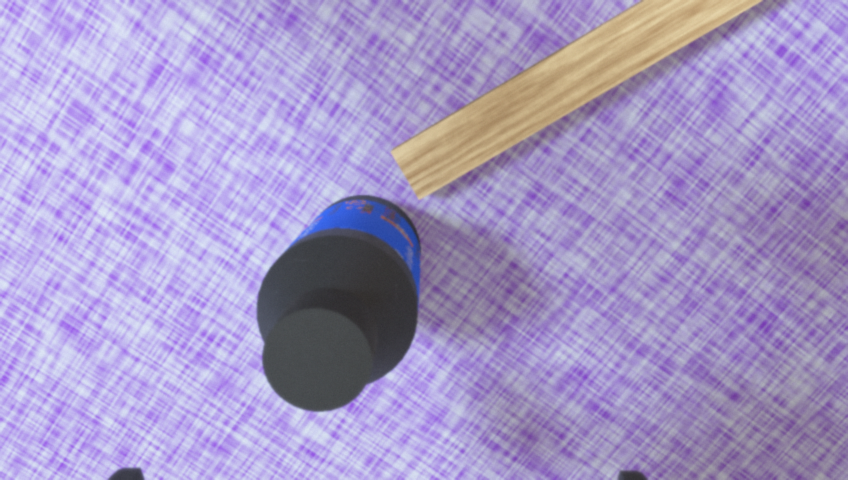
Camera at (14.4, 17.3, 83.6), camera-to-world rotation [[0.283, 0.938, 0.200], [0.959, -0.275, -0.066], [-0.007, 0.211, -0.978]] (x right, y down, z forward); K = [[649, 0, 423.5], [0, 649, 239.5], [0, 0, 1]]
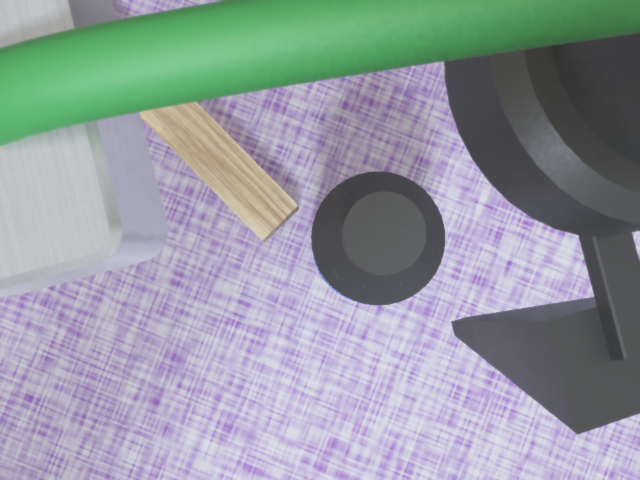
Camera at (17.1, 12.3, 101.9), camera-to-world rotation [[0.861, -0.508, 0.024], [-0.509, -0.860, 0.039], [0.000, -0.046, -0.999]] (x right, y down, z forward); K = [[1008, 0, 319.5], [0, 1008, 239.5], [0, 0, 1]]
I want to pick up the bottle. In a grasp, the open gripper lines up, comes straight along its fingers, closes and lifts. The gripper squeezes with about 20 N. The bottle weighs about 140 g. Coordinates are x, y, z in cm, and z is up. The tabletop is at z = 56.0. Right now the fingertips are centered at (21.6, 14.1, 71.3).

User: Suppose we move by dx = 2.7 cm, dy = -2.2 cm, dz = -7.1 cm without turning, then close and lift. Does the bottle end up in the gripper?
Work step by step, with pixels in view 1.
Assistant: Open fingertips: (204, 440) and (508, 441)
Their height above the table: 8.2 cm
Way in: clear.
Between the pads: nothing. They close 2.2 cm to the side of it.
Answer: No

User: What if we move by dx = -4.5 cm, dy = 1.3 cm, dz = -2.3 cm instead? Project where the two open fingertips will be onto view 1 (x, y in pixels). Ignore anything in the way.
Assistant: (166, 236) and (601, 237)

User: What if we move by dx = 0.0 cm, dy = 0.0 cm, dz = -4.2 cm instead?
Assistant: (209, 389) and (574, 391)
